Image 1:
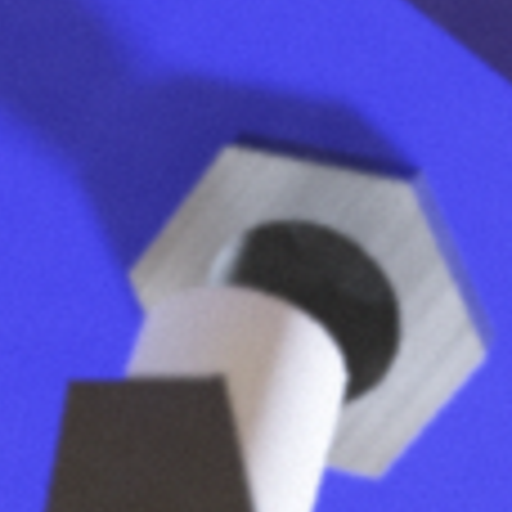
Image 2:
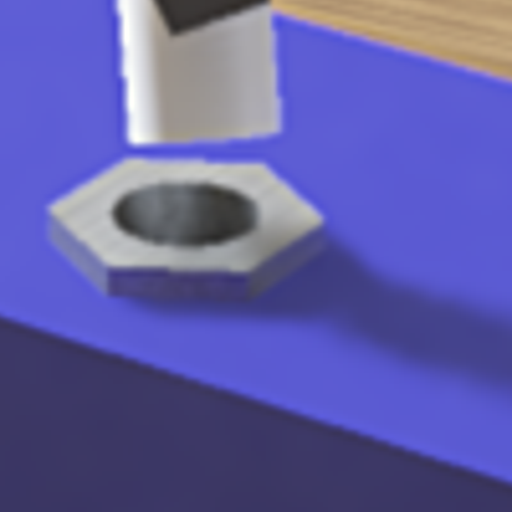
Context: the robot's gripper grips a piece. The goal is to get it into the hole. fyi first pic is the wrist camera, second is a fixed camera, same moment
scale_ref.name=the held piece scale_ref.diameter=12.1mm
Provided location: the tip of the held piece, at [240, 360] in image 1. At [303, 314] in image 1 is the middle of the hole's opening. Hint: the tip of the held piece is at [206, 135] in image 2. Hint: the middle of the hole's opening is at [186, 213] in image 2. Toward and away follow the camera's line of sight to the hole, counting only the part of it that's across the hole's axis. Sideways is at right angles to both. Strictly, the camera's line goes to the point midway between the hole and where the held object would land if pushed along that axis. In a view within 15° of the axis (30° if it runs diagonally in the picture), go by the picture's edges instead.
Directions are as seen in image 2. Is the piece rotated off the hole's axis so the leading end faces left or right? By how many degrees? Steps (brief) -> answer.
Leading end at [206, 135]
10 mm back along its center line: [196, 12]
If it were straight, that would be at [206, 23]
The difference has a component of 10.4 px left
At about 12.43 px/mm, that's 10.4 / 12.43 = 0.8 mm
Its back end leans asin(0.8 / 10) = 5° that way, so its leading end points right
Final answer: 5 degrees right
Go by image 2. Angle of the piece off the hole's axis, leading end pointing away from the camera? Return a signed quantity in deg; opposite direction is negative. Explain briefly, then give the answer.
If it were straight, the piece would be seen about 64° from end-on
It's seen about 86° from end-on
Its back end leans 86 - 64 = 22° away from the camera, so its leading end points towards the camera
Final answer: -22
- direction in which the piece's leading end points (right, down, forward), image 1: [0.26, -0.63, 0.73]
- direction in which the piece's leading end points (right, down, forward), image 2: [0.06, 0.99, 0.15]
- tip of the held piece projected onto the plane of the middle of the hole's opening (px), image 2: [205, 213]
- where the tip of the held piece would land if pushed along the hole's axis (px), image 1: [278, 312]
